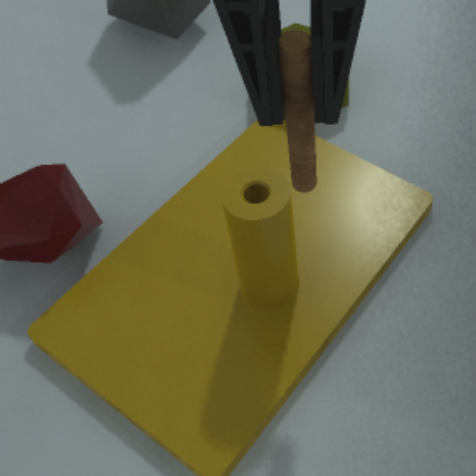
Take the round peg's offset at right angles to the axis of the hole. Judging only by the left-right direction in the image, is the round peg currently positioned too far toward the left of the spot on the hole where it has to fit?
No
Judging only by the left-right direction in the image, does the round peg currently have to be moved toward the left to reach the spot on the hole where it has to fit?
Yes
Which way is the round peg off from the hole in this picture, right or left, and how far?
Right, 14 mm
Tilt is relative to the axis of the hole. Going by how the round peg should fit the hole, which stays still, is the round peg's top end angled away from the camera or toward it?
The top end is angled 11 degrees toward the camera.
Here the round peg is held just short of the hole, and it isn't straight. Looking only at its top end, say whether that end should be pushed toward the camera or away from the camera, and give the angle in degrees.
Away from the camera, 11°
